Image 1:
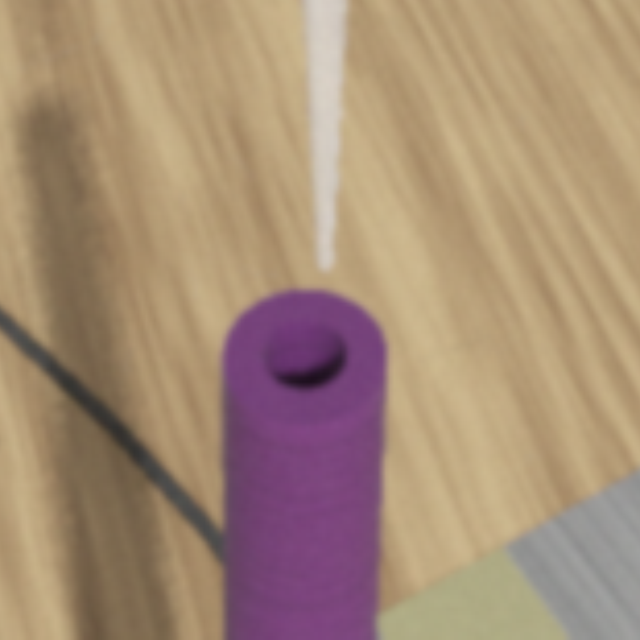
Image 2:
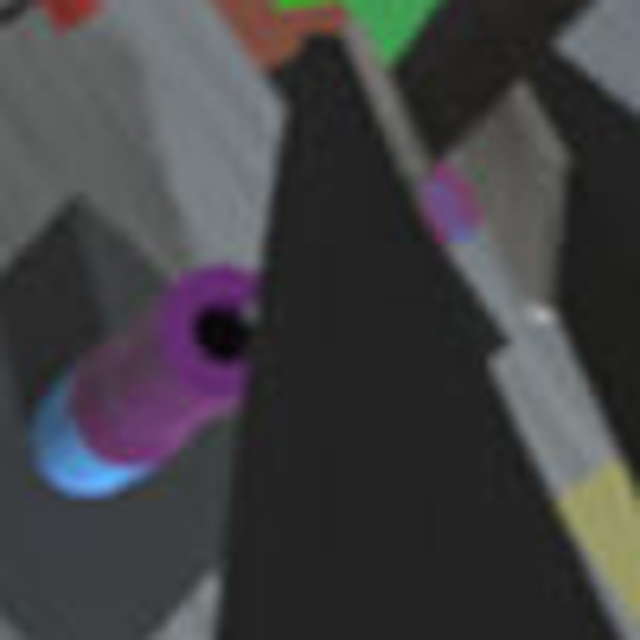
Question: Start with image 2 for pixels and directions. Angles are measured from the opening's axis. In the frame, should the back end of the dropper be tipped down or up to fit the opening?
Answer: down
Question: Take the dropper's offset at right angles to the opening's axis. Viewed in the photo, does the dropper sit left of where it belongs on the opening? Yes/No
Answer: No
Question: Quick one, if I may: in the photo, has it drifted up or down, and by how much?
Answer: Up, 0.7 mm
